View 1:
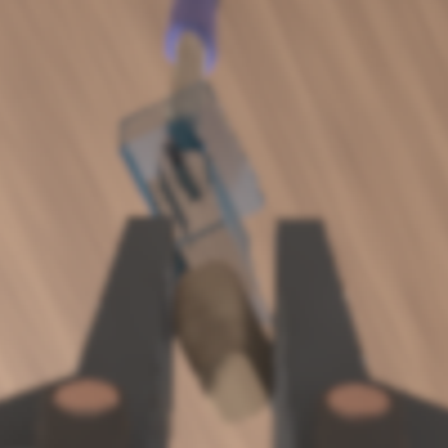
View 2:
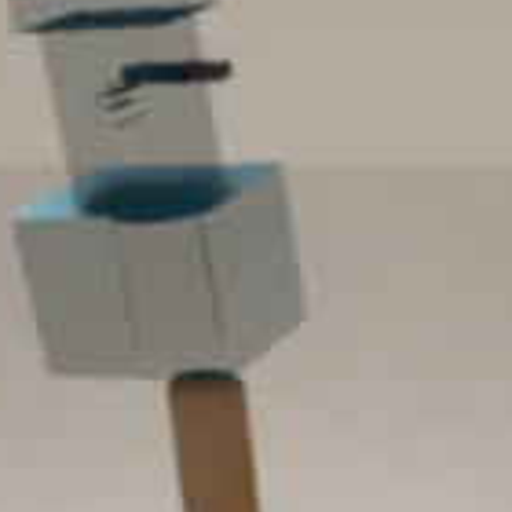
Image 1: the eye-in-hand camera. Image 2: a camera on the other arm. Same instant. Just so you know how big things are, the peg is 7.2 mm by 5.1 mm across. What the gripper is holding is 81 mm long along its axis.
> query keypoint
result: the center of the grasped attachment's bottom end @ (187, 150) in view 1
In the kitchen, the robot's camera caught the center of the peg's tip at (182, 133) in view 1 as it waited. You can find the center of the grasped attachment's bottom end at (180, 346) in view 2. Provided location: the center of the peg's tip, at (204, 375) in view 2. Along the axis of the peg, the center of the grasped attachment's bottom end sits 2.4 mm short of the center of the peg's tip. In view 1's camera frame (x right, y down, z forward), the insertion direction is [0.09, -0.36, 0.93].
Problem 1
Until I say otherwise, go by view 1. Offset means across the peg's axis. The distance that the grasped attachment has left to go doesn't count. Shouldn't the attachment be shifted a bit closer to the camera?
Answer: Yes
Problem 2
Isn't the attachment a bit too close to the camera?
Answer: No
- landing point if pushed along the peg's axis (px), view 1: (187, 145)
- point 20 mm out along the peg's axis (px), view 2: (174, 133)
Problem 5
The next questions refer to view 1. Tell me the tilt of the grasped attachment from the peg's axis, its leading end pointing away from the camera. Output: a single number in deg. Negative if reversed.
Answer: +1
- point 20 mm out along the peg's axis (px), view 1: (178, 177)
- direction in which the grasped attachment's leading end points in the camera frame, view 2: [0.10, 0.89, 0.45]
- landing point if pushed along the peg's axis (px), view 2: (184, 373)
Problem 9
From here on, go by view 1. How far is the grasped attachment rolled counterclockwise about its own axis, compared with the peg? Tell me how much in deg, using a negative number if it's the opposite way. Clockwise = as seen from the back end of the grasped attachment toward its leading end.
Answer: +2
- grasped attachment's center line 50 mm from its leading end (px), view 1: (211, 274)
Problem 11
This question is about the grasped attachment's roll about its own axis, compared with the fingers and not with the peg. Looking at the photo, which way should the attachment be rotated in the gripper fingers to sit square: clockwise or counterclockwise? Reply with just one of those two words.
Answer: clockwise
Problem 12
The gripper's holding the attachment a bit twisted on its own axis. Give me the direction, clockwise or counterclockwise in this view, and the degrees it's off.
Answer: Counterclockwise, 26°
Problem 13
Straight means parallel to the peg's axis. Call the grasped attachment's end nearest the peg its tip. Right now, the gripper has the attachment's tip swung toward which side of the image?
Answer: Left
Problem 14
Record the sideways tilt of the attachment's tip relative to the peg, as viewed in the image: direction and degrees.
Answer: Left, 5°
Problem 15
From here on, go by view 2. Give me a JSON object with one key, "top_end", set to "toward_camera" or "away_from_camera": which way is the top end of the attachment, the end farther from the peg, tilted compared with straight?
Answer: {"top_end": "toward_camera"}
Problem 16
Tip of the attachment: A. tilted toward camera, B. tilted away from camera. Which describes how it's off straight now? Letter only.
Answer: B
